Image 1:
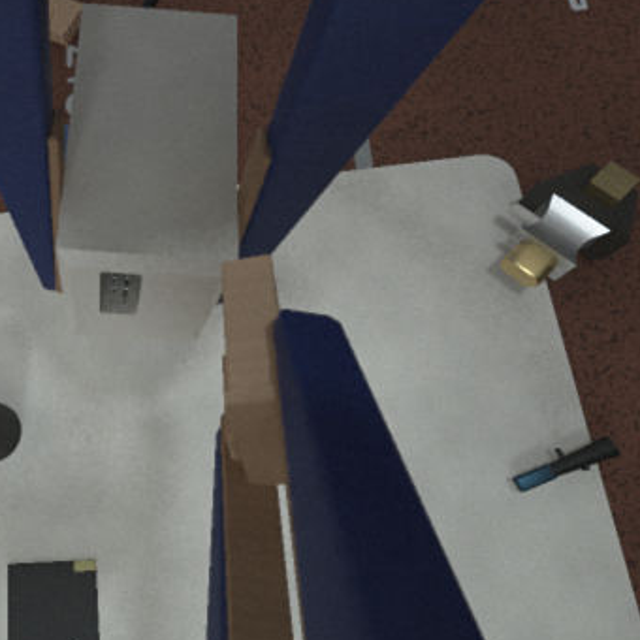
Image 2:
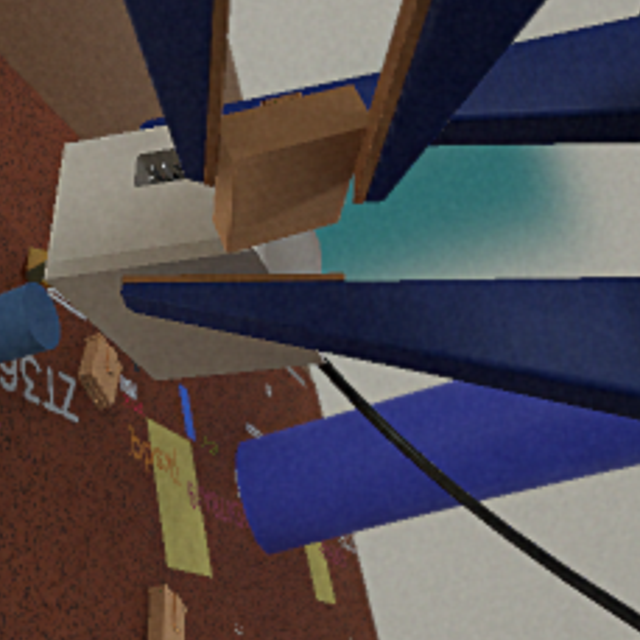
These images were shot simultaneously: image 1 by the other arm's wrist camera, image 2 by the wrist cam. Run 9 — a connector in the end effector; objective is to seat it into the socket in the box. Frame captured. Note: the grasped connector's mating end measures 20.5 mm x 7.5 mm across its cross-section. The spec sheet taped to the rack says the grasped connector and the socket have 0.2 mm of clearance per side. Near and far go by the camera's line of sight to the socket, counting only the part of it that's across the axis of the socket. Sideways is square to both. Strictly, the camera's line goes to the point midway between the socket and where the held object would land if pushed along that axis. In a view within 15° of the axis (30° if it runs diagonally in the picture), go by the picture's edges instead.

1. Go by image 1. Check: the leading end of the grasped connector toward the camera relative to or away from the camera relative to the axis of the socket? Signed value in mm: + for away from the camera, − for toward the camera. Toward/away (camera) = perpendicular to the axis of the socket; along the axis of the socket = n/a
-18.1
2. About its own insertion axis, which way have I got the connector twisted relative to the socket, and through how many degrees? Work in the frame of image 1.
Counterclockwise, through 21 degrees.
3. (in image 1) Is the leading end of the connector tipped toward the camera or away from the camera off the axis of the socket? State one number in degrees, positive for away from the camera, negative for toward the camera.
21
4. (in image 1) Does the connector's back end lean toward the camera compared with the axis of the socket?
Yes
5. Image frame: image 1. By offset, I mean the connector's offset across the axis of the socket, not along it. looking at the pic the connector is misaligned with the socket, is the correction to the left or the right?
to the left
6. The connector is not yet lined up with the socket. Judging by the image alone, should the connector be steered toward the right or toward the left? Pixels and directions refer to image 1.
Toward the left
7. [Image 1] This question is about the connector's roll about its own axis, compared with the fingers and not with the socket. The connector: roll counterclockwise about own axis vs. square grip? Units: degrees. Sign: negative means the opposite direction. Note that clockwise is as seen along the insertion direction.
26
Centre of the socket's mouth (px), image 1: (119, 295)
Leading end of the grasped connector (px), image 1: (254, 303)
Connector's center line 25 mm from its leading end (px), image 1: (268, 439)
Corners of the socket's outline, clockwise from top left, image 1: (99, 271), (143, 274), (136, 315), (99, 312)
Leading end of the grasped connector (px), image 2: (275, 220)
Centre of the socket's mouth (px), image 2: (184, 162)
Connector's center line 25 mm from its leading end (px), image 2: (293, 126)
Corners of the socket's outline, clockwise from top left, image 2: (136, 154), (235, 137), (234, 170), (133, 187)
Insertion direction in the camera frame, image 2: [0.30, 0.50, 0.81]
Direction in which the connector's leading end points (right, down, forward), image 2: [-0.06, 0.55, 0.83]
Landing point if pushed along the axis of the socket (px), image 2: (288, 244)
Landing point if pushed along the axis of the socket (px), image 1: (254, 256)
